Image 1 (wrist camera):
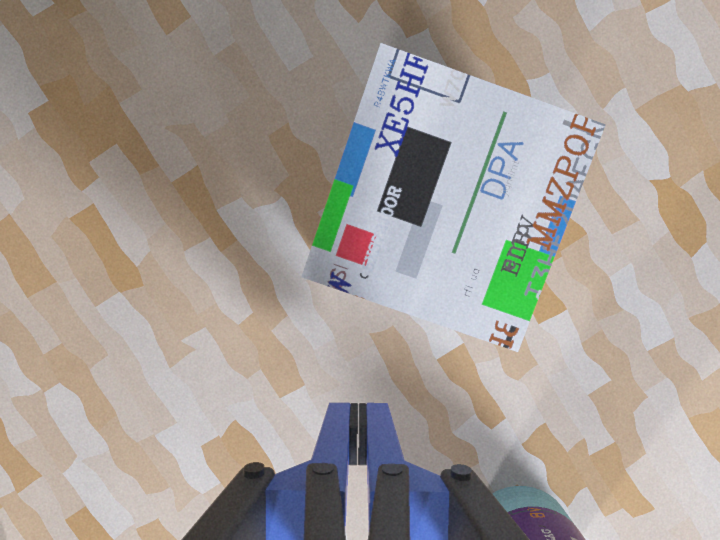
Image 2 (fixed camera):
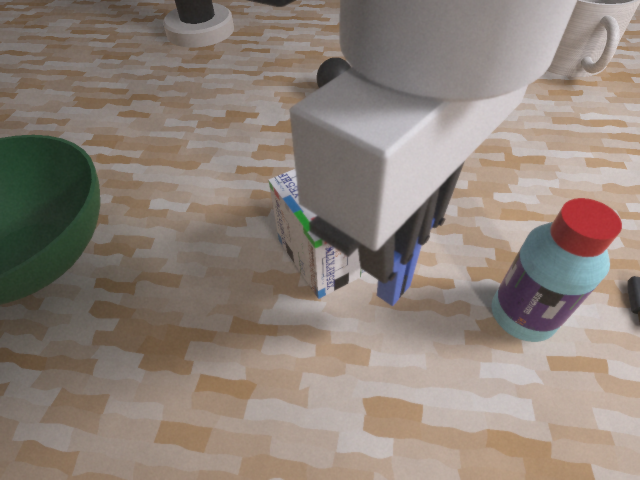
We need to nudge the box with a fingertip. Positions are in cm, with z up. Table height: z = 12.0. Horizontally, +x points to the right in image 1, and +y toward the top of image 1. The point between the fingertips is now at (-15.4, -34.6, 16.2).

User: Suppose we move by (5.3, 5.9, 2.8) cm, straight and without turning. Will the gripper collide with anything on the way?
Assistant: Yes.

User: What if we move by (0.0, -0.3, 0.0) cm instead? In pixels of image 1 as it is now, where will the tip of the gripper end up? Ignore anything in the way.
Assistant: (358, 428)

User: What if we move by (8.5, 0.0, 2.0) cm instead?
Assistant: (666, 450)

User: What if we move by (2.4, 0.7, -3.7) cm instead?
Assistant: (418, 364)
